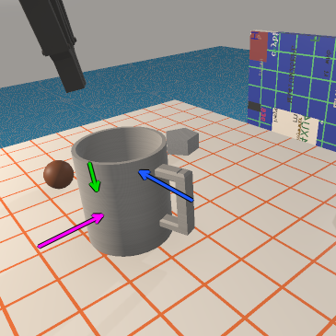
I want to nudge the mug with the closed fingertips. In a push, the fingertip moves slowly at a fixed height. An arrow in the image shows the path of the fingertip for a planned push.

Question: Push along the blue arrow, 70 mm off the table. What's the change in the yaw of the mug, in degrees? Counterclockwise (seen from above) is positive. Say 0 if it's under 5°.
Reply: 0

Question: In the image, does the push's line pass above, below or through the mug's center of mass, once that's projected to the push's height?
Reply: Through it

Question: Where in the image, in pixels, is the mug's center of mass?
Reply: [132, 196]

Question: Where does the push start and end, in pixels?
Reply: From [191, 200] to [140, 171]
